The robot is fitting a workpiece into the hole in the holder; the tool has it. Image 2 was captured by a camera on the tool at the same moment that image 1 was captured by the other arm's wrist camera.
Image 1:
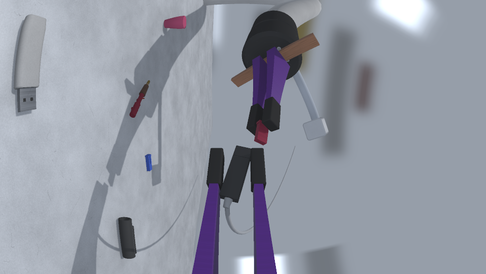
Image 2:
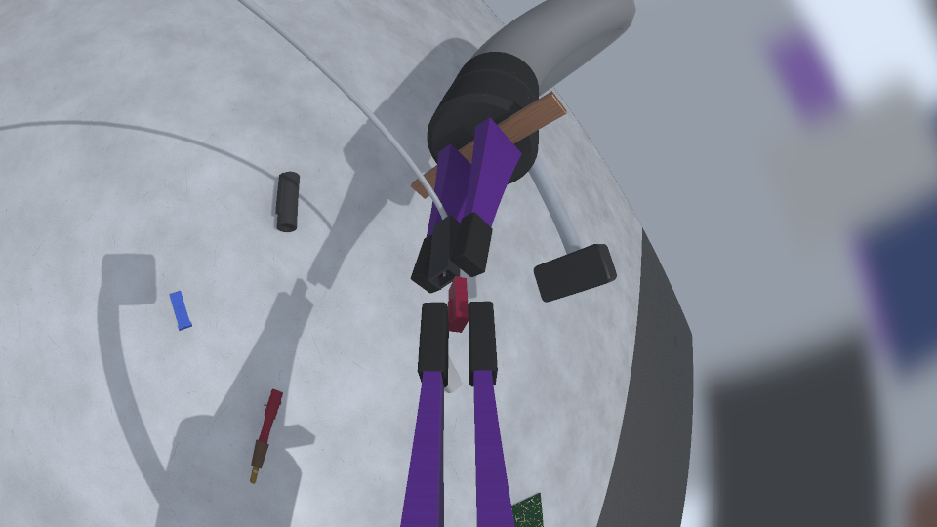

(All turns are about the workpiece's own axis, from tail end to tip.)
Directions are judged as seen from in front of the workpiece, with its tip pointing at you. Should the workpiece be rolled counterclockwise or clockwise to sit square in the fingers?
clockwise
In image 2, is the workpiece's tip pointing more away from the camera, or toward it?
away
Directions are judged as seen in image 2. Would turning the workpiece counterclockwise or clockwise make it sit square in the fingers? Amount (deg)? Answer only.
counterclockwise, 18 deg
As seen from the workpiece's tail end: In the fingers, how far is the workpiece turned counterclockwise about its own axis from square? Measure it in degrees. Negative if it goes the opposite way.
-18
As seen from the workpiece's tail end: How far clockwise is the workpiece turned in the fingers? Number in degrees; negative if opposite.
18
